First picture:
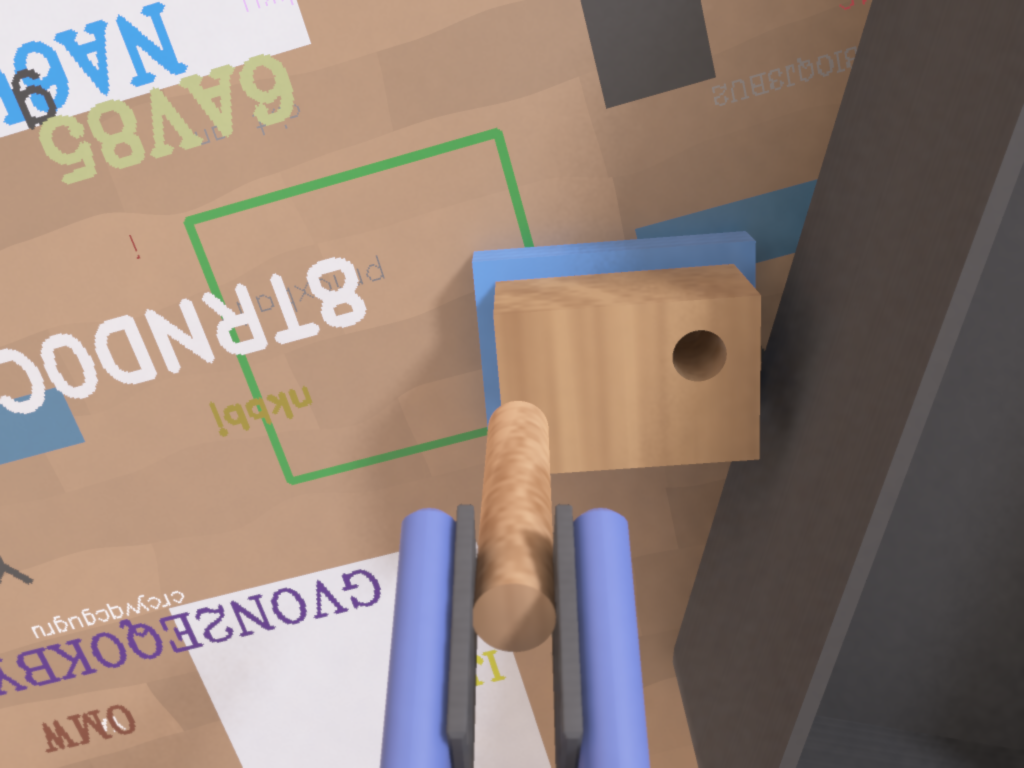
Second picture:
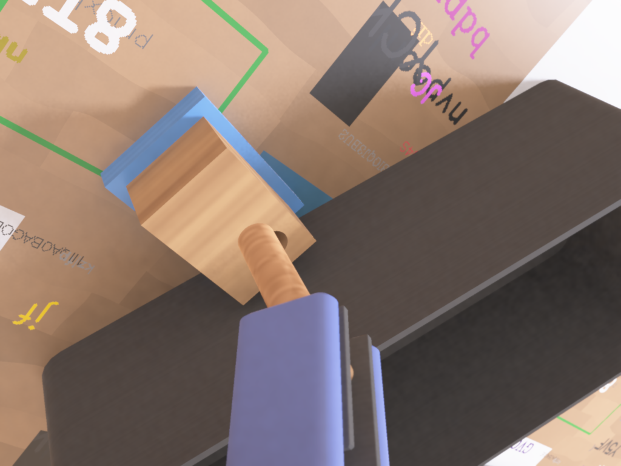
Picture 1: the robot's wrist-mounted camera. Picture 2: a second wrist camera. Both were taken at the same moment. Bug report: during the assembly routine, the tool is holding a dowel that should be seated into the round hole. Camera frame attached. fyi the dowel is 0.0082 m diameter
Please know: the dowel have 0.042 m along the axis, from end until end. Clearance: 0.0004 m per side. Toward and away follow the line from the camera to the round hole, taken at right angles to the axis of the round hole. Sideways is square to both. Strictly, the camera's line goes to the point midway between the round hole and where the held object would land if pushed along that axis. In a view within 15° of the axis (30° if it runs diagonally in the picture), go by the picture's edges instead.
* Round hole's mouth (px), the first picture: (699, 356)
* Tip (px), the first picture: (518, 428)
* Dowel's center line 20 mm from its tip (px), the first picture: (516, 503)
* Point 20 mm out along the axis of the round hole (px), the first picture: (723, 400)
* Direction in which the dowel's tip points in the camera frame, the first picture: [0.02, -0.40, 0.92]
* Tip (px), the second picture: (256, 239)
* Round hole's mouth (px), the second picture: (273, 244)
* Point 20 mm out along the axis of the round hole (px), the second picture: (300, 284)
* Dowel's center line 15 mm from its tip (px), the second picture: (278, 281)
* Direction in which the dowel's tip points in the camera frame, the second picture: [-0.36, -0.54, 0.76]
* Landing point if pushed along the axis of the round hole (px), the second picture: (214, 175)
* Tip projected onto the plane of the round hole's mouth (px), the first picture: (517, 354)
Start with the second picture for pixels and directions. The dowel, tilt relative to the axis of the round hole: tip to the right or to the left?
Right
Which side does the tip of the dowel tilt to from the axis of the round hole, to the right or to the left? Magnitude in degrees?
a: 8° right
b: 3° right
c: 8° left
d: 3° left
b
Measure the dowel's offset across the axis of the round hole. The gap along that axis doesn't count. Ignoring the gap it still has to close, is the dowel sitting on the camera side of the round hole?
Yes
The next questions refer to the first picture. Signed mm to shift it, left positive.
-28.8 mm
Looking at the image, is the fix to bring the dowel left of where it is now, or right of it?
The fix is to bring it right.
